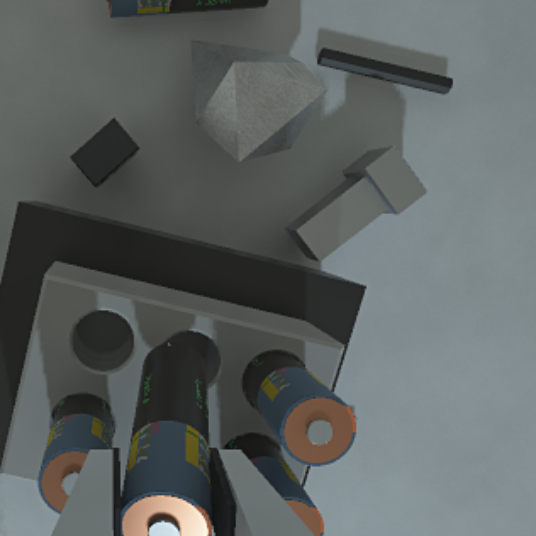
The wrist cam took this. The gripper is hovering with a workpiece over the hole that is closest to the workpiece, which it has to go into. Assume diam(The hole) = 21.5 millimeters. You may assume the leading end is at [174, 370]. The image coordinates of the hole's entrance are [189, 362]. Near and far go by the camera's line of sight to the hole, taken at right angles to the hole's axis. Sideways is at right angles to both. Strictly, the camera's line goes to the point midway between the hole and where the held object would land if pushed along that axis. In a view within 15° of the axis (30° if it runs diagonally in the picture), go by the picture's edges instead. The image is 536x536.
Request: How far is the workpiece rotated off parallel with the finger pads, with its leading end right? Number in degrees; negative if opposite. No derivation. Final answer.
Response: 7

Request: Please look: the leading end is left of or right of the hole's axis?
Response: left

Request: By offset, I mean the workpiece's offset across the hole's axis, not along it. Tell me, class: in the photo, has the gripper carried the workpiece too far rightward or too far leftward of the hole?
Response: It has carried it too far leftward.

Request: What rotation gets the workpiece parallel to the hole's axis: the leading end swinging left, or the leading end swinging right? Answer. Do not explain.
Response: left

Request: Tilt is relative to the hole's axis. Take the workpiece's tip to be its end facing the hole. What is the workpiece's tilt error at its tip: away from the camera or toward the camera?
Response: The tip is off by 10° toward the camera.

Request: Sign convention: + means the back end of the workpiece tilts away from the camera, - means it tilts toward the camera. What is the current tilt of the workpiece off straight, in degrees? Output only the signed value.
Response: +10
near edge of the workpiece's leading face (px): [161, 343]
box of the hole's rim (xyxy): [158, 331, 220, 391]
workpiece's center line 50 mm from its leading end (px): [168, 470]
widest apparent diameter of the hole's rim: 63 px
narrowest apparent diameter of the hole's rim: 60 px
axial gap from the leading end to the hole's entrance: 9.9 mm
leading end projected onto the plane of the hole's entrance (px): [171, 362]
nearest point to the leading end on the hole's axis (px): [193, 370]
